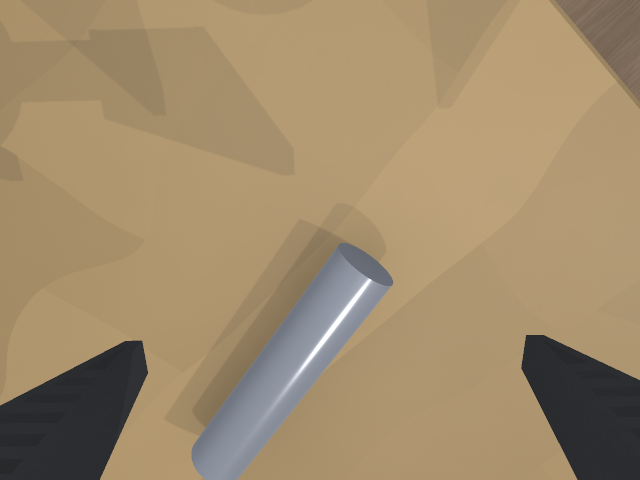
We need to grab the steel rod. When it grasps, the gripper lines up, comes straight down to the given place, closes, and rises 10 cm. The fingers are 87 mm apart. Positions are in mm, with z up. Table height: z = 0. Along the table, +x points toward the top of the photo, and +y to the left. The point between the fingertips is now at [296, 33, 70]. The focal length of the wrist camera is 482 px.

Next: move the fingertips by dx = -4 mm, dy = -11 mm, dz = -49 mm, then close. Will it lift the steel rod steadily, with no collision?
No.

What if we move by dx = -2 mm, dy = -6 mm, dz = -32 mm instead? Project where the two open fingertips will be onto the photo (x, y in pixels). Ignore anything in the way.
[205, 300] and [503, 295]

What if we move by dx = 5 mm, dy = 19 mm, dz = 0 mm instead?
[58, 337] and [440, 331]

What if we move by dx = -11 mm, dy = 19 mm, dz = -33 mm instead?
[125, 324] and [412, 319]

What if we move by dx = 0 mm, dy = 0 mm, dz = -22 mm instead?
[173, 310] and [493, 305]

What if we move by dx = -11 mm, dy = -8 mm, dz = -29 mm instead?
[210, 332] and [506, 328]
